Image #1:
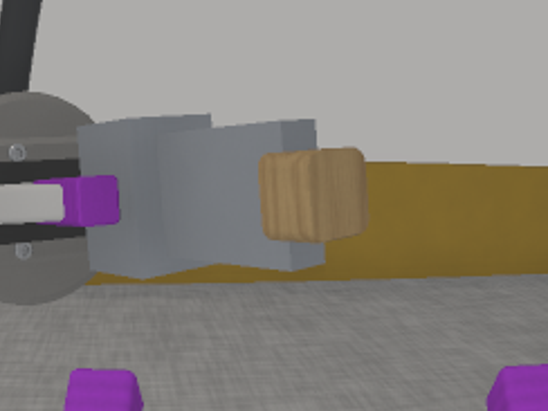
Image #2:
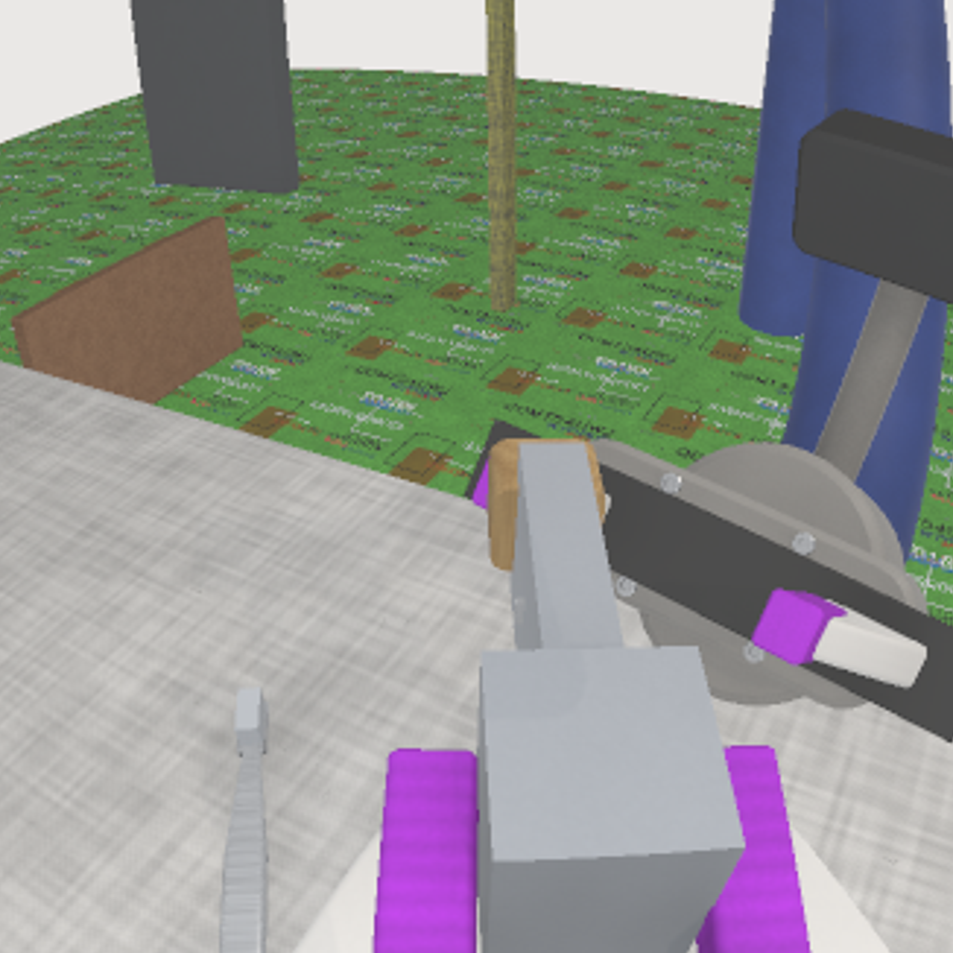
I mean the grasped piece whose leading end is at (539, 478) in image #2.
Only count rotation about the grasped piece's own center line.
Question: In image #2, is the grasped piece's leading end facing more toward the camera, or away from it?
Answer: Away
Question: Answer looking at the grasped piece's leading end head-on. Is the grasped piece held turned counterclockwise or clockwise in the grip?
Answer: Counterclockwise
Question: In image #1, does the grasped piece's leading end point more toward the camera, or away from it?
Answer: Toward
